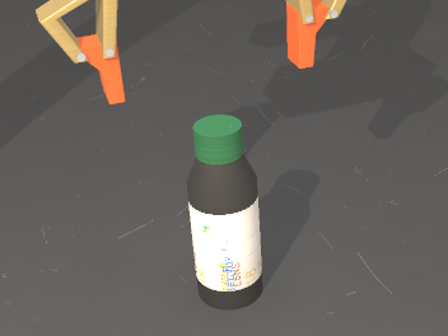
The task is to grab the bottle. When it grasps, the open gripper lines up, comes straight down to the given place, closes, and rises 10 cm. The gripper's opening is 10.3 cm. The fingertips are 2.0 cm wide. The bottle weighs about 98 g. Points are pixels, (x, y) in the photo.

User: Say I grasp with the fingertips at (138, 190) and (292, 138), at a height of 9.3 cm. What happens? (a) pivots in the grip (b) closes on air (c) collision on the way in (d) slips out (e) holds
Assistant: e
